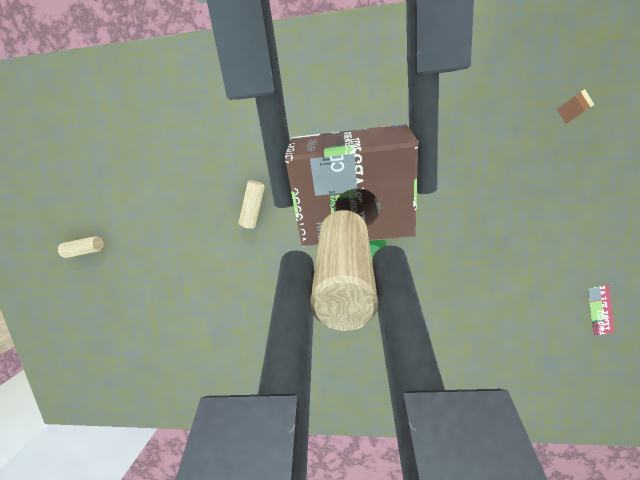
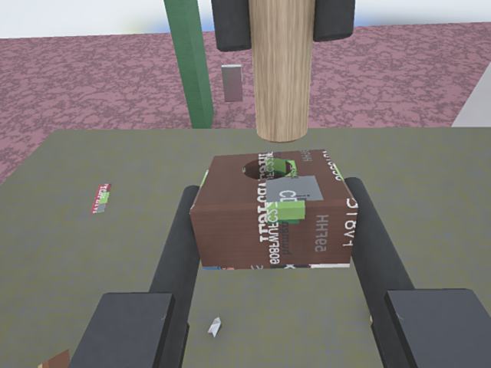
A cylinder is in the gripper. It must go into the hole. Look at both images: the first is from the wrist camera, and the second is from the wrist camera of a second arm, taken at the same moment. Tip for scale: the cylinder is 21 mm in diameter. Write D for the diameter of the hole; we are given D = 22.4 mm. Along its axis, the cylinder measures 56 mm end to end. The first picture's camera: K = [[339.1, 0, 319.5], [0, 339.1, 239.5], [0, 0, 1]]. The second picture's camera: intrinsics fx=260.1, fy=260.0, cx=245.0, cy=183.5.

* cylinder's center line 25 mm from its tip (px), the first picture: (343, 257)

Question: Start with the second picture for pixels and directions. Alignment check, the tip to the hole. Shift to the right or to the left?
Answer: left

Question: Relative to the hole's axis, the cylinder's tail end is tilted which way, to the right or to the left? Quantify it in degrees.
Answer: 1° right
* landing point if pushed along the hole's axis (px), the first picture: (343, 214)
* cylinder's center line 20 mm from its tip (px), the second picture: (281, 84)
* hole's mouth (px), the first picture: (356, 209)
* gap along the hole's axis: 15.0 mm
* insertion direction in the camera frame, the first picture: [0.03, -0.55, 0.84]
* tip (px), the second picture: (281, 133)

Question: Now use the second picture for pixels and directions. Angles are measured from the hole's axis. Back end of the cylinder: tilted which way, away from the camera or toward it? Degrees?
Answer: Toward the camera, 7°

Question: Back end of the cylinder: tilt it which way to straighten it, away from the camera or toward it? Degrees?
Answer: Away from the camera, 7°
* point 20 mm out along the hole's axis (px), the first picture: (359, 231)
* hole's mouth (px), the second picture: (267, 168)
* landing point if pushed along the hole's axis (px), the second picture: (282, 165)

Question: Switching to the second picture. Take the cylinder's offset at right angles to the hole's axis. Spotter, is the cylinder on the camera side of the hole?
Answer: No
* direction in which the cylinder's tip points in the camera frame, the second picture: [0.08, 0.80, 0.59]
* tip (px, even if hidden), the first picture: (343, 230)
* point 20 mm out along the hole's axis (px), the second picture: (265, 124)
